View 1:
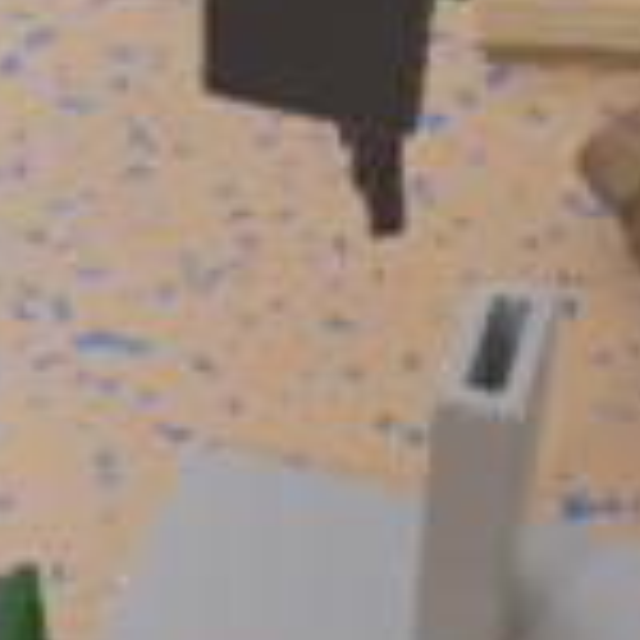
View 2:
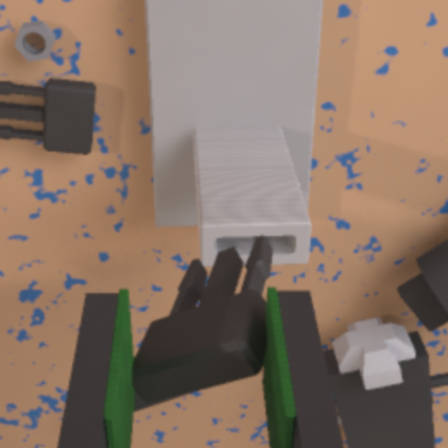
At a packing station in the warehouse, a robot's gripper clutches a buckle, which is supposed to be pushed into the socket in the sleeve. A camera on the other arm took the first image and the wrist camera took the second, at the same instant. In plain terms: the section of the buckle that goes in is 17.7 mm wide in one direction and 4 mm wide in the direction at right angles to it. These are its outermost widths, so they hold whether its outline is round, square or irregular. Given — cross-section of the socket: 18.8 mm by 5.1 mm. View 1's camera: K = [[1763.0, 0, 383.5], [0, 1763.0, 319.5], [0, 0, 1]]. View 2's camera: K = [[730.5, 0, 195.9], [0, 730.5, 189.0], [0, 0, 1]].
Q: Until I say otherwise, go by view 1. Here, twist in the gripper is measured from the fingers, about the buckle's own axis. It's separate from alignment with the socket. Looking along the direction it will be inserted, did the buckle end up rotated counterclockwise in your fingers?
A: Yes

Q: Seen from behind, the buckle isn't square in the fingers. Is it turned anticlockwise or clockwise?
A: anticlockwise

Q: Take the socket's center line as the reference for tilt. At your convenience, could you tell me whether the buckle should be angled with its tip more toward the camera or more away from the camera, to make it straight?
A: Toward

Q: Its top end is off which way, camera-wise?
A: Toward the camera.

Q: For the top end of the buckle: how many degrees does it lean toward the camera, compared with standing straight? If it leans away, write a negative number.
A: +15°

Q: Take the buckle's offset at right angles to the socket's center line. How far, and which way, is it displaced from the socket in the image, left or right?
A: 16.9 mm left

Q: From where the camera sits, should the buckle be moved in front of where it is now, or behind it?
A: behind

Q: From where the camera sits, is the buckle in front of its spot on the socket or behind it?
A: in front

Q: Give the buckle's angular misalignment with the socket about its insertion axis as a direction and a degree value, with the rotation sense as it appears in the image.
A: anticlockwise 29 deg
